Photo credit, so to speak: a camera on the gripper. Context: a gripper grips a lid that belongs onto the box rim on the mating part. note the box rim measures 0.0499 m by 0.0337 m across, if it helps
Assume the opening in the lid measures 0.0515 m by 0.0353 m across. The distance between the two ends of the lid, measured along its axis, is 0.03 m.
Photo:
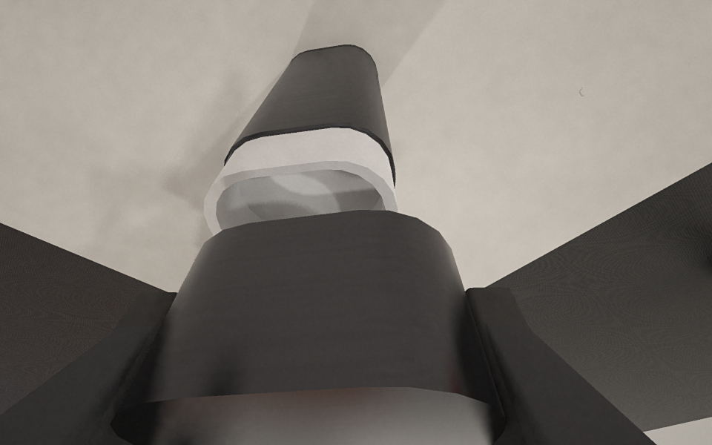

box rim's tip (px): (302, 223)
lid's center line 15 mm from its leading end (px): (320, 347)
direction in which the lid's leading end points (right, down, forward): [0.00, -0.68, 0.73]
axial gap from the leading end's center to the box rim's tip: 18.2 mm
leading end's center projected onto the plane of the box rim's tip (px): (331, 229)
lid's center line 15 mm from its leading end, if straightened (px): (319, 345)
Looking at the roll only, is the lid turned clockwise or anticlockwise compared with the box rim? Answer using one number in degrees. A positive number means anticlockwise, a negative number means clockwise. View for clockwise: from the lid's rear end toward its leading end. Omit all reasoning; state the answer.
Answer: 0.9
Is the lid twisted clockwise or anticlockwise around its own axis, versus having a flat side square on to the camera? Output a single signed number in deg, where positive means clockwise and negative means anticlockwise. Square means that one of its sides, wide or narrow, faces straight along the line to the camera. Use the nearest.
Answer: -15.5
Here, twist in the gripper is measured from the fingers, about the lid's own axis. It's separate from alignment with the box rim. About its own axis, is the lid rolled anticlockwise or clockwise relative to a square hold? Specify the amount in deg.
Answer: 6.7 deg anticlockwise
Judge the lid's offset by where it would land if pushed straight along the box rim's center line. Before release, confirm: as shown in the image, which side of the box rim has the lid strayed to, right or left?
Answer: Right
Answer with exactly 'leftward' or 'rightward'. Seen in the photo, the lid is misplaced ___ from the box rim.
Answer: rightward
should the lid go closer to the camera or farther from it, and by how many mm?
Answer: closer to the camera, 0.7 mm
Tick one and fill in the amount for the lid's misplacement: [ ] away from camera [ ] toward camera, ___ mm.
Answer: Away from camera, 0.7 mm
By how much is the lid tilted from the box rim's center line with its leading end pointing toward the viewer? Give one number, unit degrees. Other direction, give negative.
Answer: 1.8
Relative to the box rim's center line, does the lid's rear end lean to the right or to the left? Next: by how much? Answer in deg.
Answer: 0.7 deg right
